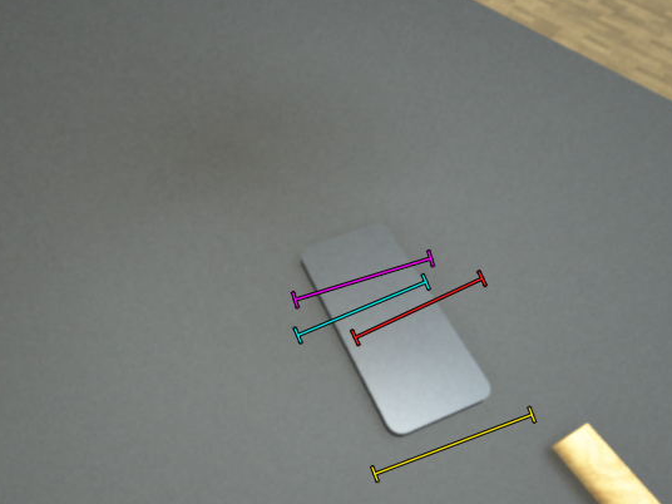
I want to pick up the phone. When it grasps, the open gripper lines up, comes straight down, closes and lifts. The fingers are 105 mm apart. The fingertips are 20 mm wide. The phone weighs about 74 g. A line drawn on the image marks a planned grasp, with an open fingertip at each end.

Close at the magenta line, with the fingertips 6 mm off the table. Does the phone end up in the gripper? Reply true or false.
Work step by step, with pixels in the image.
Open fingertips: (295, 299) and (430, 258)
Way in: clear.
The fingers overlap it by 3 mm from their tips.
Width at the pads: 71 mm
Once gripped, the pads press on it head-on.
Weight: about 74 g
Center of mass: (387, 319), 34 mm horizontally from the middle of where it's gripped
The pads can hold that.
Answer: true
